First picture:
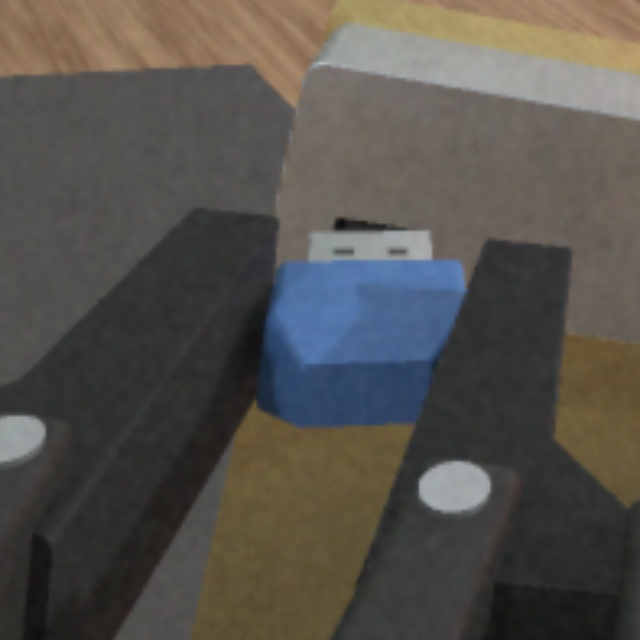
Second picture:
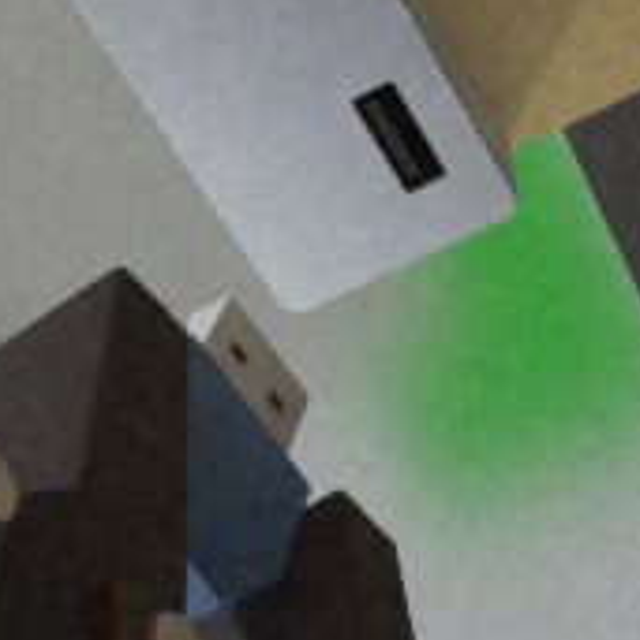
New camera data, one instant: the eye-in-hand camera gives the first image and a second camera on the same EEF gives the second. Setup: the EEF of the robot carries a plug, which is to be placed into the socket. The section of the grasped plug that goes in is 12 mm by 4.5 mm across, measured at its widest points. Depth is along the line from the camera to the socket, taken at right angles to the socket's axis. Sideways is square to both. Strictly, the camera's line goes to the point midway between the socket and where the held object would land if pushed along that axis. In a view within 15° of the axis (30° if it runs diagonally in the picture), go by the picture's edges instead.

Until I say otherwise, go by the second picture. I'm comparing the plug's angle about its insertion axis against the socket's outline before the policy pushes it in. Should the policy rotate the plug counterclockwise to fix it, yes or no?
No.
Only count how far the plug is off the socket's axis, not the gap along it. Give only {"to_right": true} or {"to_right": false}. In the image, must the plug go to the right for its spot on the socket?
{"to_right": true}
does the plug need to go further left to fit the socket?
no
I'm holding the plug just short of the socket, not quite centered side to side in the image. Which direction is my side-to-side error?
Leftward.
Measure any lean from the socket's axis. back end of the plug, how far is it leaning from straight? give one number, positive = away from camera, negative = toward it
-3.4°
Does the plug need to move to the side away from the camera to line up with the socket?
No
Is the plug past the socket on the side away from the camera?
Yes
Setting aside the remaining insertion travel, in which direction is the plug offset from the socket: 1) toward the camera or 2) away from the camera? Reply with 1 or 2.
2
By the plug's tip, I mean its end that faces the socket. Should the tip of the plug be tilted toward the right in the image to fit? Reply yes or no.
no
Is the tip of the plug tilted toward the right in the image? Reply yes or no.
yes
